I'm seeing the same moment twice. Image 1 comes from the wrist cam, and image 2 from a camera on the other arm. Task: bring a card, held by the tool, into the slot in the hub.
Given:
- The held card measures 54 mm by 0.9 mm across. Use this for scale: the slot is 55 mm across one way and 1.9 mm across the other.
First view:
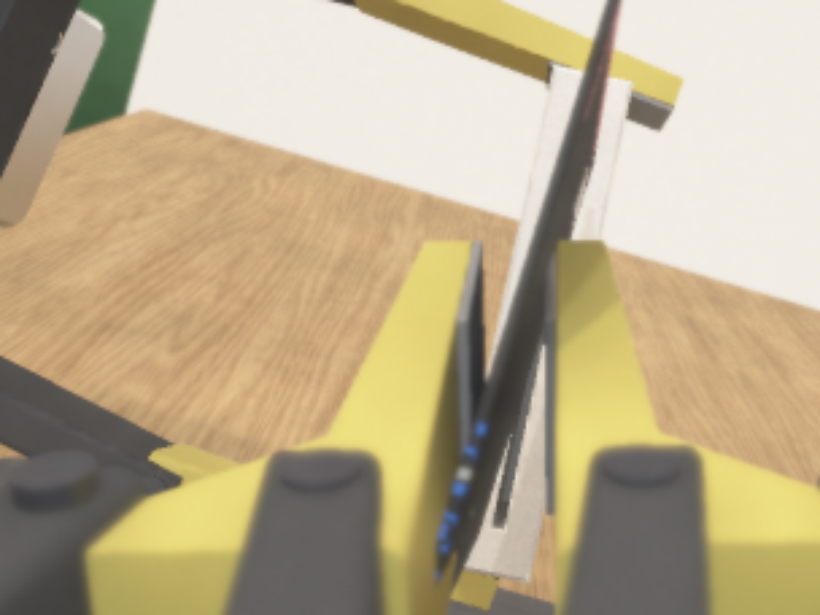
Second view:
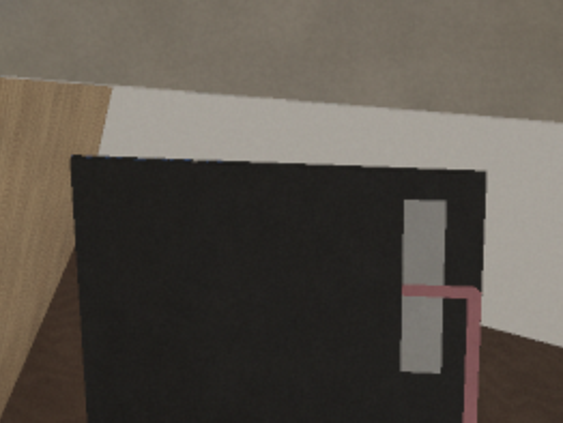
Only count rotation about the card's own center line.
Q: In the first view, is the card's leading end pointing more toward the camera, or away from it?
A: away
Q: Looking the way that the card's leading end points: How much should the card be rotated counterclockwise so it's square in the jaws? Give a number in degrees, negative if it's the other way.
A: +17.5
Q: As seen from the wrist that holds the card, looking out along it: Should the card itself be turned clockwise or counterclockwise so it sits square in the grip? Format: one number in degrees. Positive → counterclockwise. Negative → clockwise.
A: +17.5
